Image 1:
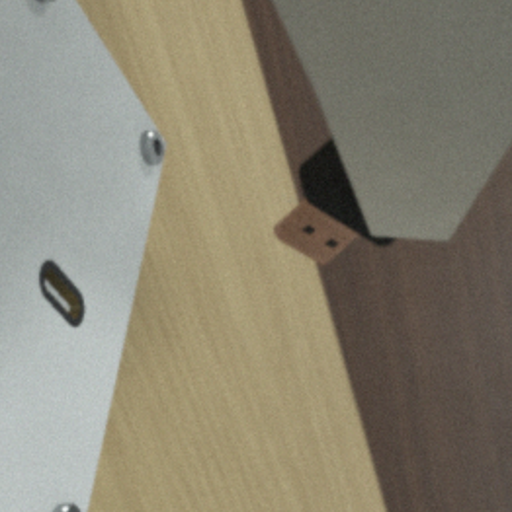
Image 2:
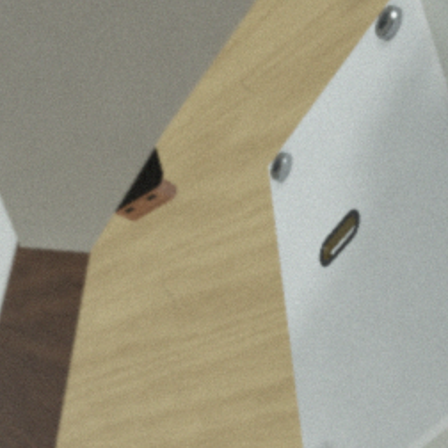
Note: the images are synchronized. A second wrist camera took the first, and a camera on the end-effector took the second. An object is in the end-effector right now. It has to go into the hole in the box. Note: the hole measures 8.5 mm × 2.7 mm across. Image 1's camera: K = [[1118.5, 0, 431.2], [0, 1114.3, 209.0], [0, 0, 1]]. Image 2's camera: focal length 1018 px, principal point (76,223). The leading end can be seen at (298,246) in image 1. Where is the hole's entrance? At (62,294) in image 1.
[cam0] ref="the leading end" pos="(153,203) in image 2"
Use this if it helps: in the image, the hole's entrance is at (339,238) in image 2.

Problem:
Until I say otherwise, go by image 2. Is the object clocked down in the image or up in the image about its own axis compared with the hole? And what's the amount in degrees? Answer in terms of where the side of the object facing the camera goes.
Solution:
down, 3°
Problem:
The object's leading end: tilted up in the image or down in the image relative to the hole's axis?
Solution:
down
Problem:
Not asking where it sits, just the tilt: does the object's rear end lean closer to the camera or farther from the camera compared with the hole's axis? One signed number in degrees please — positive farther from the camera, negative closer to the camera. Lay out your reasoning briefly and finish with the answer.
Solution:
If it were straight, the object would be seen about 73° from end-on
It's seen about 40° from end-on
Its rear end leans 73 - 40 = 33° closer to the camera, so its leading end points farther from the camera
=> -33
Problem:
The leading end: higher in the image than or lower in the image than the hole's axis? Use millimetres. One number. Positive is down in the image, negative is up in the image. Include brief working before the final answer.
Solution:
Leading end at (153,203), hole at (339,238)
Gap along the axis ≈ 28.6 mm
Pushed straight in, it lands at (342,256)
Its miss has a component of 16.1 px down in the image
Scale that way ≈ 7.12 px/mm
Offset = 16.1 / 7.12 = 2.3 mm
=> 2.3
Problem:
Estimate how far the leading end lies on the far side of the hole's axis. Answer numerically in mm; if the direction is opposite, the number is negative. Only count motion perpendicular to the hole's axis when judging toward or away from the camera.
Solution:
-2.3
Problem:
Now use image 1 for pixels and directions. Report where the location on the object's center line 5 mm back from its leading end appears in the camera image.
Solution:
(329,220)
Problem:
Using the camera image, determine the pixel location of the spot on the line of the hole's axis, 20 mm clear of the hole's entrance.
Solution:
(223,277)
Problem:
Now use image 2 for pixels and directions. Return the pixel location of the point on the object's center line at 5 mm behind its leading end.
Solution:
(130,192)
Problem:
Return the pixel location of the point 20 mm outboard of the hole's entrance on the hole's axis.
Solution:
(210,201)
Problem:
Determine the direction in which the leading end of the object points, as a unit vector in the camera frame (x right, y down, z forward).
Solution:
[0.64, 0.27, 0.72]
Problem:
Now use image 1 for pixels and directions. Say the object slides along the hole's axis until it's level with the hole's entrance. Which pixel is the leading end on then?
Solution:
(68,271)
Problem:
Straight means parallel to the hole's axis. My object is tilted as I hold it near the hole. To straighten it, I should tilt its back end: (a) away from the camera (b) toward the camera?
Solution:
a
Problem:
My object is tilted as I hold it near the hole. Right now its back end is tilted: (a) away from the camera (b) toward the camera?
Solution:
b
